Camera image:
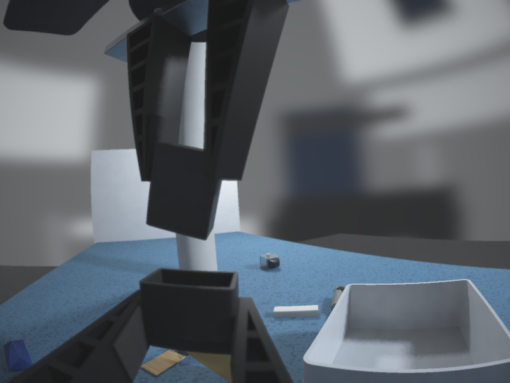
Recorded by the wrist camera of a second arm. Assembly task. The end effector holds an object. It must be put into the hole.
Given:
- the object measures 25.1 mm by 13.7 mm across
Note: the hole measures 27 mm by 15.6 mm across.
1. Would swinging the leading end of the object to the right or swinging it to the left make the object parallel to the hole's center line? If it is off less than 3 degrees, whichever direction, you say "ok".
right
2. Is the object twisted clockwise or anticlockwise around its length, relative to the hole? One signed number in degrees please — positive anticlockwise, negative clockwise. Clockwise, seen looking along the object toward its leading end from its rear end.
0
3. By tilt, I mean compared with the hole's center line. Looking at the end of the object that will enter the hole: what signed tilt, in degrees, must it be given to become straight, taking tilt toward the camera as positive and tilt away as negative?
17°
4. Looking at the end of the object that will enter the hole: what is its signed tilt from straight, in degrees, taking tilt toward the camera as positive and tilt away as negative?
-17°
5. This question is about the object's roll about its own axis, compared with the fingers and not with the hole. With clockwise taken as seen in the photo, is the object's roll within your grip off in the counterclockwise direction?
Yes
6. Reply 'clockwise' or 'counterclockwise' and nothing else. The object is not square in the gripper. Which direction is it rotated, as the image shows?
counterclockwise
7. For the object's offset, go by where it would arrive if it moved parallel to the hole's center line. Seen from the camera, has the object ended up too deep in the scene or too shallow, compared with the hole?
Too deep
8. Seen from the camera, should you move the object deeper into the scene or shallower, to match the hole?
Shallower
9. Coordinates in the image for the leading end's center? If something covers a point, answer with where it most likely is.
(180, 227)
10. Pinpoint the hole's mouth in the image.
(191, 277)
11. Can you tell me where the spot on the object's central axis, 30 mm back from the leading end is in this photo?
(191, 154)
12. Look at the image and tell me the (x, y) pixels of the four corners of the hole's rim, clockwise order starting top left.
(143, 281), (161, 268), (234, 272), (229, 287)
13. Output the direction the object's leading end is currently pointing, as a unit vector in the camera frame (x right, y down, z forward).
[-0.22, 0.96, 0.20]
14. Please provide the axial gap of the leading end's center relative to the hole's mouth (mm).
14.1 mm
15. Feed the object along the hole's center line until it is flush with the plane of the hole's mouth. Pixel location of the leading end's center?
(181, 261)
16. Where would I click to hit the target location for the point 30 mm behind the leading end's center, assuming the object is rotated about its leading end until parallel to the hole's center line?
(181, 154)
